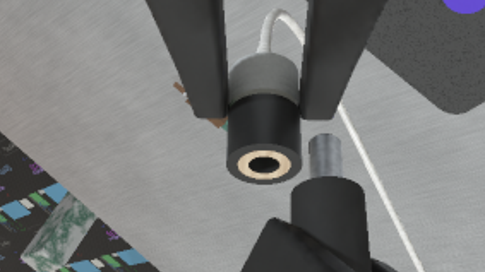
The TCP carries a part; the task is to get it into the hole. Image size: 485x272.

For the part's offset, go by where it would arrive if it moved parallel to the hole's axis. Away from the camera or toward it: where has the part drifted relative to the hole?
Toward it
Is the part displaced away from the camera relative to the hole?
No
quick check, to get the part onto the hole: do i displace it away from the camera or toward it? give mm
away from the camera, 17.6 mm
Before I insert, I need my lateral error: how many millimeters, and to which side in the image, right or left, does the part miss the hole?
11.1 mm, right
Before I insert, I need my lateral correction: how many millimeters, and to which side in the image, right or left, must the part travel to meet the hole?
11.1 mm, left
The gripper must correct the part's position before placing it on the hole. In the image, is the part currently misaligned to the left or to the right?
To the right
